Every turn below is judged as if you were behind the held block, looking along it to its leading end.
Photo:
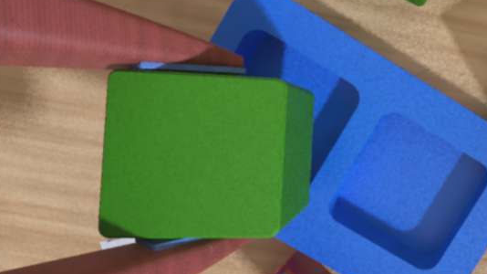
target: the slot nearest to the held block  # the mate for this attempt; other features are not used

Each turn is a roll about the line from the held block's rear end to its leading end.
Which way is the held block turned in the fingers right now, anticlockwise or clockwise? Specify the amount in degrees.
Clockwise, 7°
